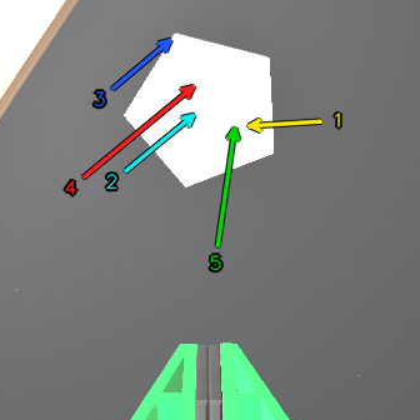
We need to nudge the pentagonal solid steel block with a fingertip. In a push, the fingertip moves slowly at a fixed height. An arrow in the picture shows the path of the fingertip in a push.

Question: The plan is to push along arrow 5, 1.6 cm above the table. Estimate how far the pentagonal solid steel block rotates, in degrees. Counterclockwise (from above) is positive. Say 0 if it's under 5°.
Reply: 12
